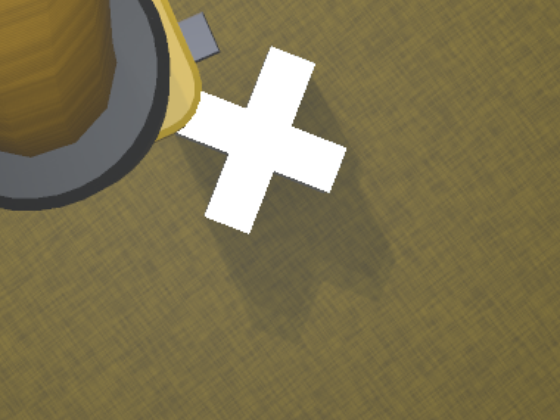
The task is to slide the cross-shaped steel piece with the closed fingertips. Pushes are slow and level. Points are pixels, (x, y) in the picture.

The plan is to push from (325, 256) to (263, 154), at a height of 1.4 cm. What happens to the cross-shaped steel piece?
It slides along with almost no turn.
